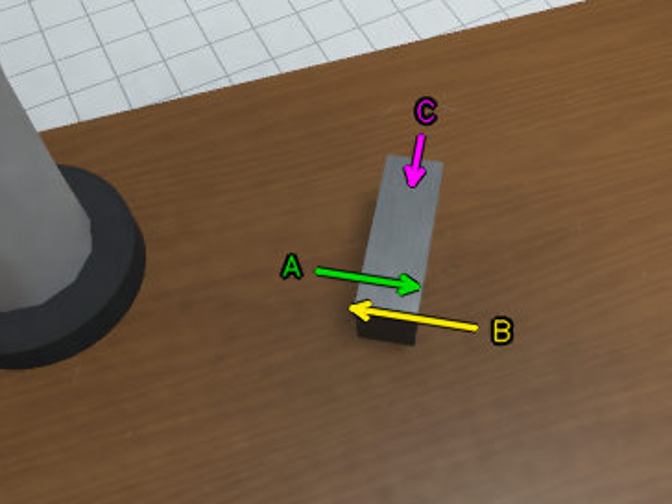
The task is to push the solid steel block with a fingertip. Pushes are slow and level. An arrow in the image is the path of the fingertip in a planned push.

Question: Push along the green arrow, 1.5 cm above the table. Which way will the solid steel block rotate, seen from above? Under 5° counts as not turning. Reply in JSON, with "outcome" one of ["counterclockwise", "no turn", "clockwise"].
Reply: {"outcome": "counterclockwise"}
